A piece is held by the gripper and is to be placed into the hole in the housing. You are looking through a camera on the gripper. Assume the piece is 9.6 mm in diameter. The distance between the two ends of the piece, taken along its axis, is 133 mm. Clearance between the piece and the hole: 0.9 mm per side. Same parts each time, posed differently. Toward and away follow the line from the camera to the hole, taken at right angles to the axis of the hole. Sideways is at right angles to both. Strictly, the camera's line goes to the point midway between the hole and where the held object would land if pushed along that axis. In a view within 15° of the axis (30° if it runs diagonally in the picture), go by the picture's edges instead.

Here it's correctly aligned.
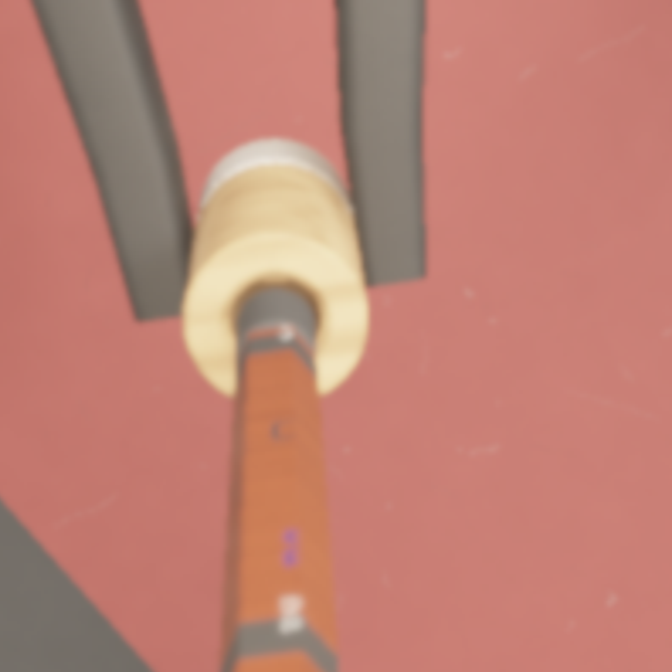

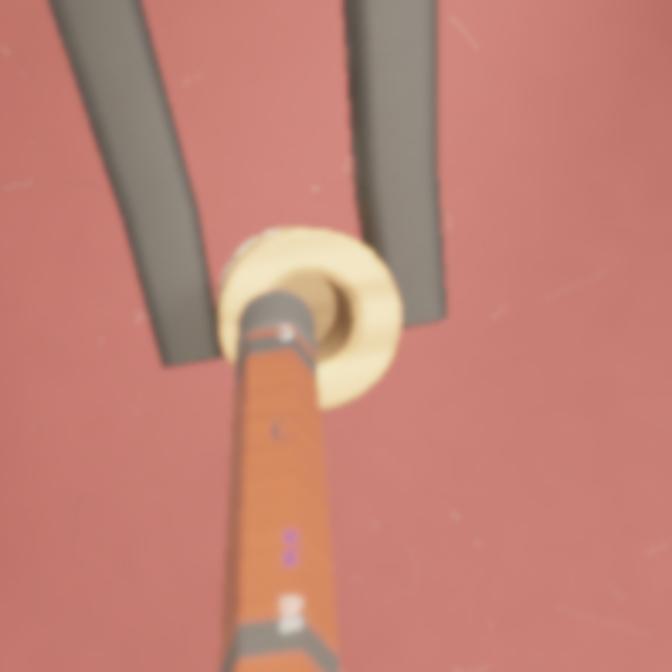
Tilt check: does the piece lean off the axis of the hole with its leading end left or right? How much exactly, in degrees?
right, 2°
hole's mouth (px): [310, 321]

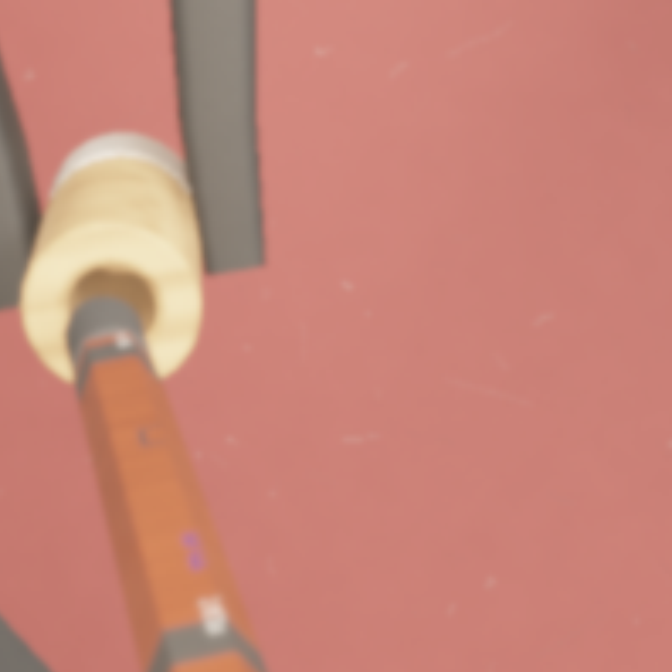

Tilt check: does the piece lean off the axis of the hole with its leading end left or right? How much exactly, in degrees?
left, 8°
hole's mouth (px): [111, 310]

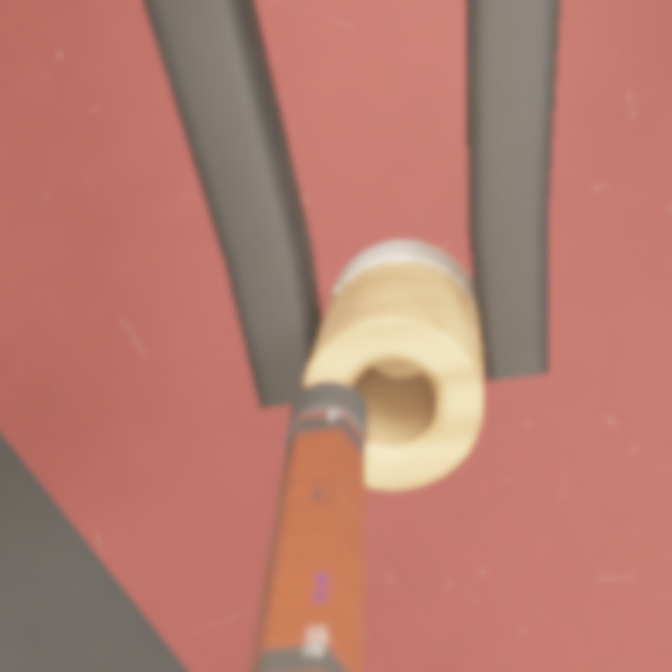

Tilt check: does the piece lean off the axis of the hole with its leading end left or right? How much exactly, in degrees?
left, 2°
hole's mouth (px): [391, 406]

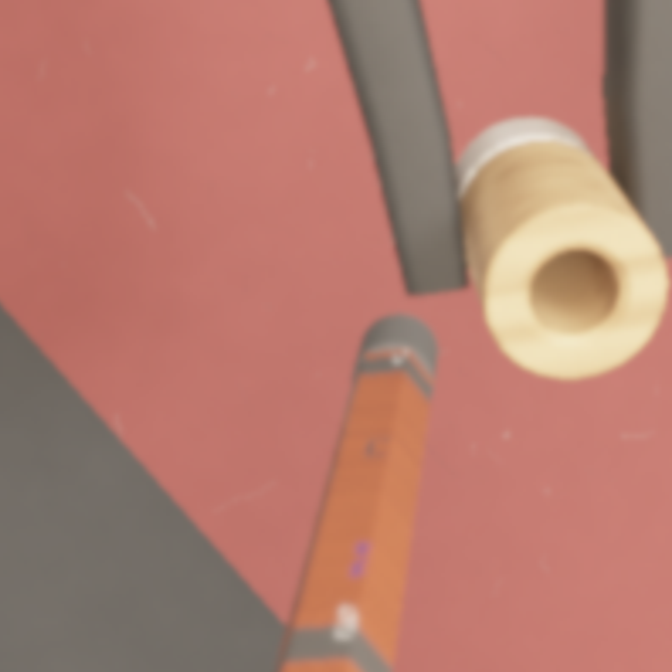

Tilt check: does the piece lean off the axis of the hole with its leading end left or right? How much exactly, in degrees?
right, 7°
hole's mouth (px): [575, 294]

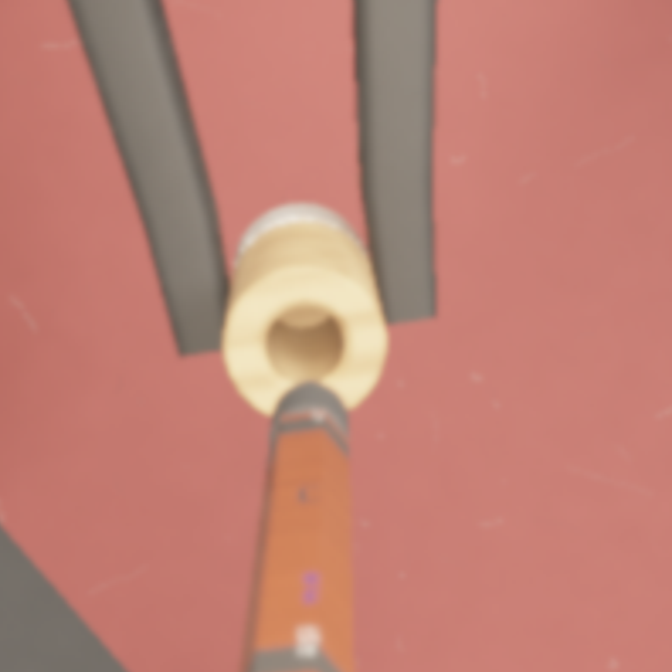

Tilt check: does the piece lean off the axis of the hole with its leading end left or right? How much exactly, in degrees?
right, 2°
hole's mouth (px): [304, 347]

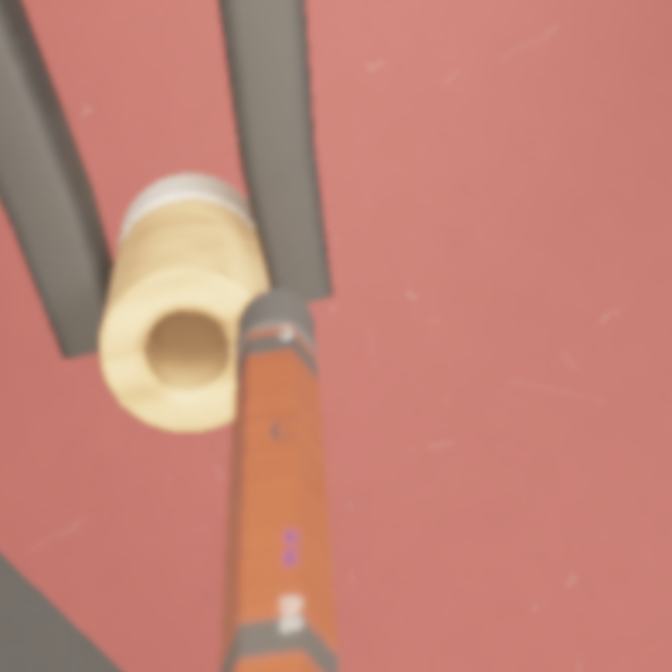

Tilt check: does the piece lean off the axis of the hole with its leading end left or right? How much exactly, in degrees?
right, 2°
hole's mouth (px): [186, 353]

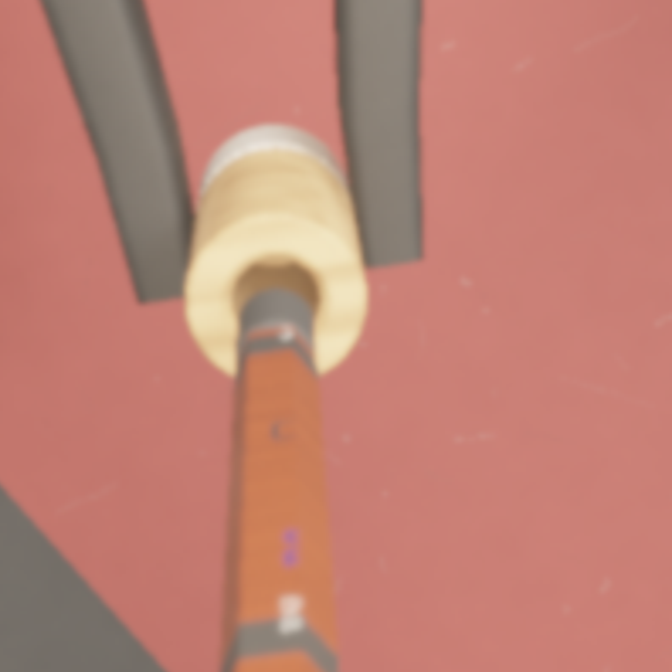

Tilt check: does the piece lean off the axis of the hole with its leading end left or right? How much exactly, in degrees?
0°
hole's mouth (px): [275, 303]
